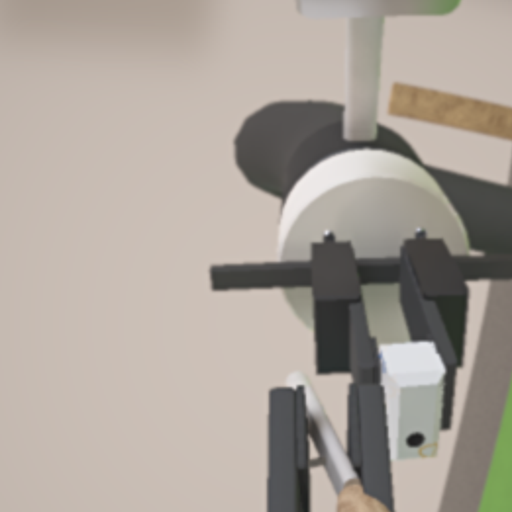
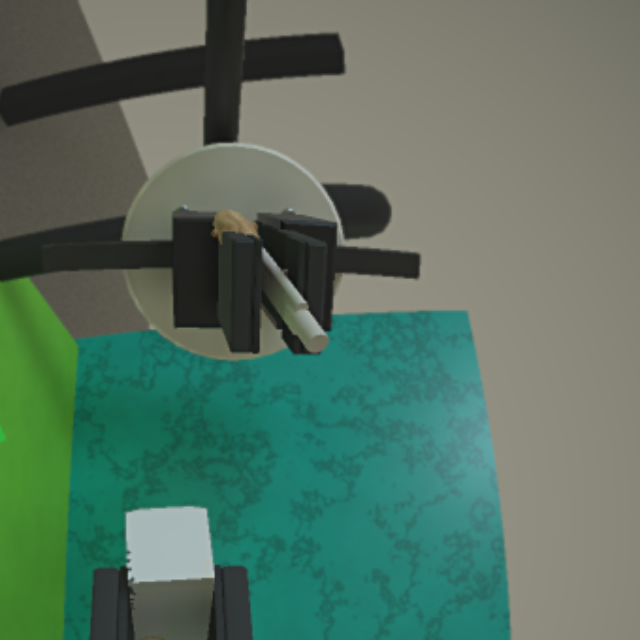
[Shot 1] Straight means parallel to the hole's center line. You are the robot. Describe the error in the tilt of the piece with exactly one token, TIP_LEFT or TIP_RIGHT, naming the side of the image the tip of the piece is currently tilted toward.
TIP_LEFT
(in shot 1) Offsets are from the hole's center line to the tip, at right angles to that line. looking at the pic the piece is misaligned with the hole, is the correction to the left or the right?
to the right
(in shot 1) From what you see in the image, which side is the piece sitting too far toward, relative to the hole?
The left
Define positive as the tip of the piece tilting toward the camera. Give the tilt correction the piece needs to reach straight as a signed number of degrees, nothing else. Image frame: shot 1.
-3.0
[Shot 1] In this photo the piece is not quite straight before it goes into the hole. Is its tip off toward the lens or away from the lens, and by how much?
Toward the lens, 3.0°
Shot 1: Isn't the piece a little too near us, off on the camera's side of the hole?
Yes
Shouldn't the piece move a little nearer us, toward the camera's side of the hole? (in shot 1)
No
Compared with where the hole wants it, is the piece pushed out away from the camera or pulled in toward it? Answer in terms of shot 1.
Pulled in
